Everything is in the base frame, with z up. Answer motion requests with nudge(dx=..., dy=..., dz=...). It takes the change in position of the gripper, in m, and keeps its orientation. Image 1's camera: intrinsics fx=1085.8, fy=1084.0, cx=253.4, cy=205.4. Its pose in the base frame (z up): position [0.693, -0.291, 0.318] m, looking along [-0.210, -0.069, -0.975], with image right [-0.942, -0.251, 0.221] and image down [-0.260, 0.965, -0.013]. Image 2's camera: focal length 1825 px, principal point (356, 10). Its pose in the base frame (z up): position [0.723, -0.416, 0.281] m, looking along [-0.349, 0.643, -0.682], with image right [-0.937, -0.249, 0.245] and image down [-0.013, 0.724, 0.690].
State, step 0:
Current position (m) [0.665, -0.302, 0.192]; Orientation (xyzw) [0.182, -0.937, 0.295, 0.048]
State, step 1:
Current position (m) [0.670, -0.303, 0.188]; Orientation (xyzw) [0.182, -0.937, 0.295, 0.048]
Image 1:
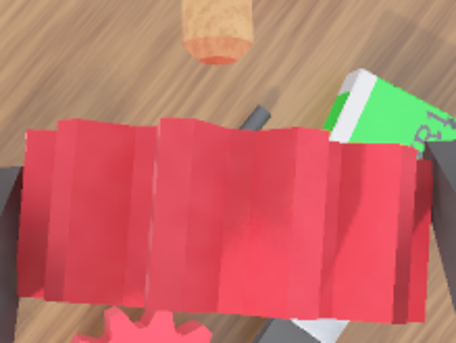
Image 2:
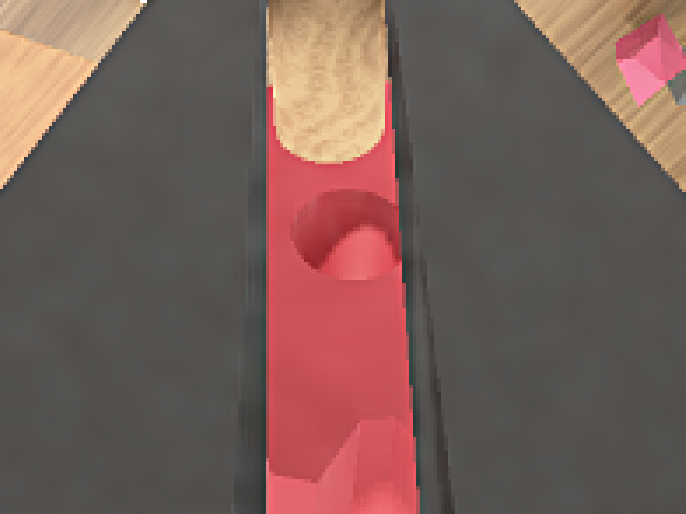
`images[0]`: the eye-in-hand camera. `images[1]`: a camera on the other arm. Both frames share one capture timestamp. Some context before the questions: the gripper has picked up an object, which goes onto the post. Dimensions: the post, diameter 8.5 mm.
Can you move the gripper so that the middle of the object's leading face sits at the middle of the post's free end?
nudge(dx=0.004, dy=-0.010, dz=-0.001)
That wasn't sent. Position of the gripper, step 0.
[0.665, -0.302, 0.192]
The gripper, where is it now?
[0.670, -0.303, 0.188]
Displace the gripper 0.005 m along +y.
nudge(dx=0.000, dy=0.005, dz=0.000)
